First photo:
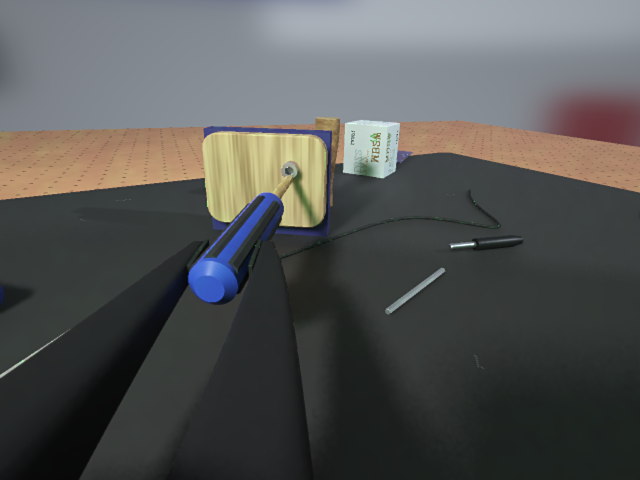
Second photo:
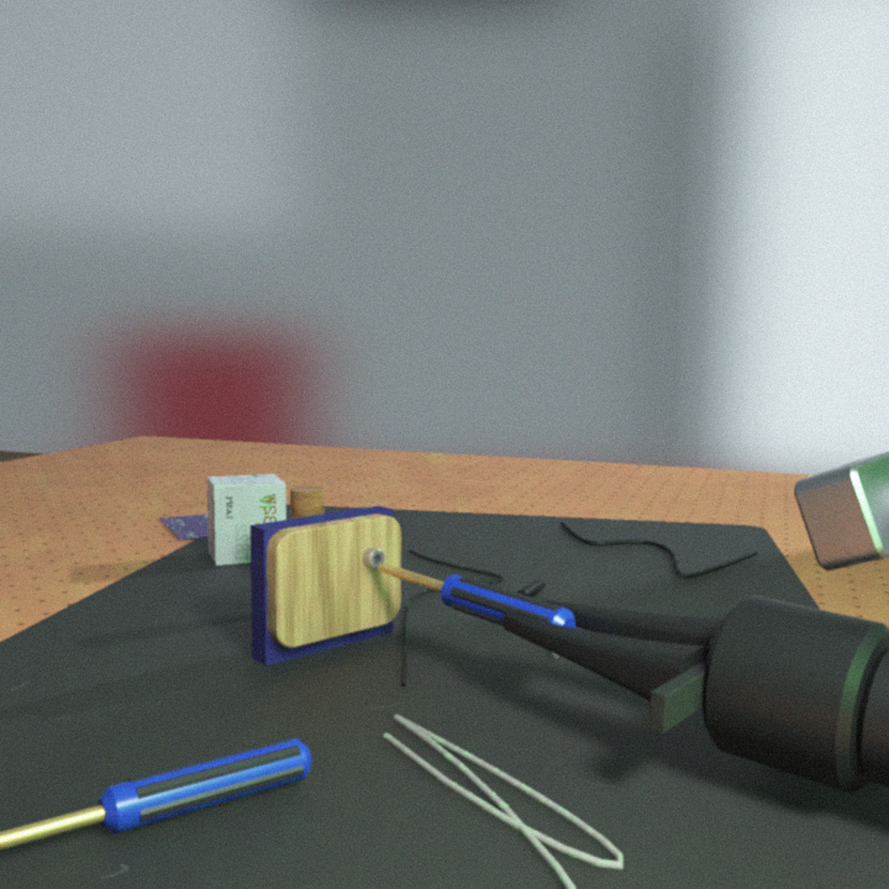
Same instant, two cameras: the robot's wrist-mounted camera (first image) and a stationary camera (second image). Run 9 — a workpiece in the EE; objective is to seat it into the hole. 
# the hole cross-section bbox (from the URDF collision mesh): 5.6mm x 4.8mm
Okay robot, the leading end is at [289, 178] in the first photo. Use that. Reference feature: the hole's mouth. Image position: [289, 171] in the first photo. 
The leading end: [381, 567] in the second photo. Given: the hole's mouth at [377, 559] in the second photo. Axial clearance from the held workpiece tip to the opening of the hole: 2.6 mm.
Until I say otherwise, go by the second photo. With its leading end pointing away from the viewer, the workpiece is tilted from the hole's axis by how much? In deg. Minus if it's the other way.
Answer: -1
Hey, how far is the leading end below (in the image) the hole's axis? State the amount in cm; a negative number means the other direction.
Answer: +0.31
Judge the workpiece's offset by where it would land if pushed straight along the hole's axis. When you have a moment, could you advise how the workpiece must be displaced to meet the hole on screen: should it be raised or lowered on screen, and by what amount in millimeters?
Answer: Raised, 3.1 mm
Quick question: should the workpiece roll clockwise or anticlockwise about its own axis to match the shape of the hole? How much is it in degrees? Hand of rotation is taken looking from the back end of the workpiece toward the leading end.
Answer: Hard to tell from this view: probably between 13° clockwise and 16° anticlockwise. A closer look or another angle would help.
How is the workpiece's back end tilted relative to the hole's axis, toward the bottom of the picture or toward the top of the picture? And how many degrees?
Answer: down, 1°
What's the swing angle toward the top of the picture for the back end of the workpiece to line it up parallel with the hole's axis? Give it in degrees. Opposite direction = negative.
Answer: +1
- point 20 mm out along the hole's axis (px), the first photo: [281, 179]
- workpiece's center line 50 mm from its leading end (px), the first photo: [269, 206]
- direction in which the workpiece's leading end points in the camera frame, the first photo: [0.11, -0.39, 0.91]
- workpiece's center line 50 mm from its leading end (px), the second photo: [449, 589]
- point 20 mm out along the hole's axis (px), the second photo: [402, 567]
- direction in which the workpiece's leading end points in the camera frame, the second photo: [-0.68, -0.12, 0.72]
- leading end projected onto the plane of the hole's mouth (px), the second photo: [378, 566]
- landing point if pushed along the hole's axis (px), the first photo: [290, 177]
